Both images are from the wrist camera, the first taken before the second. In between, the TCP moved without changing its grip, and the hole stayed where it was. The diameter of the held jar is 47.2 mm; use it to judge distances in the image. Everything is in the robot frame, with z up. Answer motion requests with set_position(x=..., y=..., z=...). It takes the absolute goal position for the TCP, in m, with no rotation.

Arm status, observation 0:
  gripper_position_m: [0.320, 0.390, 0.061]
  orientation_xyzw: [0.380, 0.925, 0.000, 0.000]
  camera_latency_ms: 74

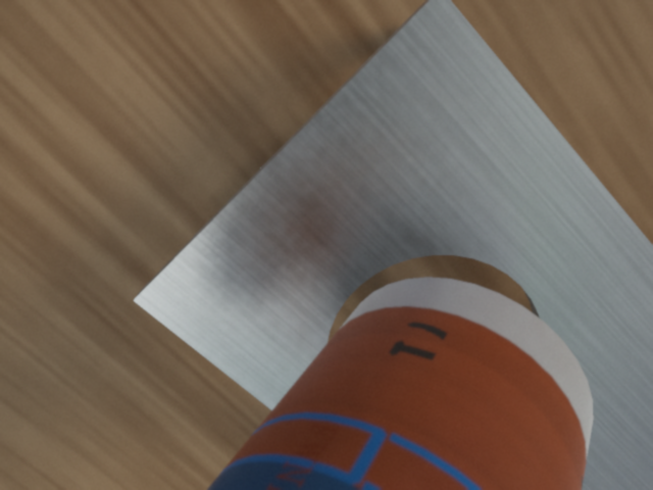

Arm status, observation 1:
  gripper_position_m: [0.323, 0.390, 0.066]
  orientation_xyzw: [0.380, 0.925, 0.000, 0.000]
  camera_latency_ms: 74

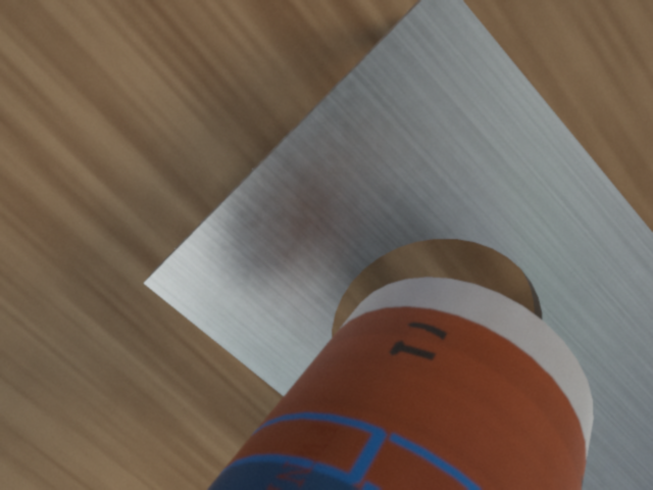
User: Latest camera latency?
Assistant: 74 ms
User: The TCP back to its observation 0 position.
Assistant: set_position(x=0.320, y=0.390, z=0.061)
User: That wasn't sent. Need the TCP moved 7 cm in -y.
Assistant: set_position(x=0.323, y=0.320, z=0.066)
